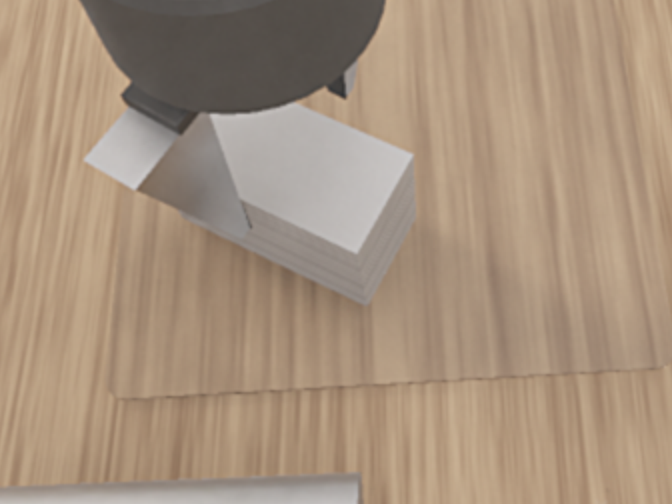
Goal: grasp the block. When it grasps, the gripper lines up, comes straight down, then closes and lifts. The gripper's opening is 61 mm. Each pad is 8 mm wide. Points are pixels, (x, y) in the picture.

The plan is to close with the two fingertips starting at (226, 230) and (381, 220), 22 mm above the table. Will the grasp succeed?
No
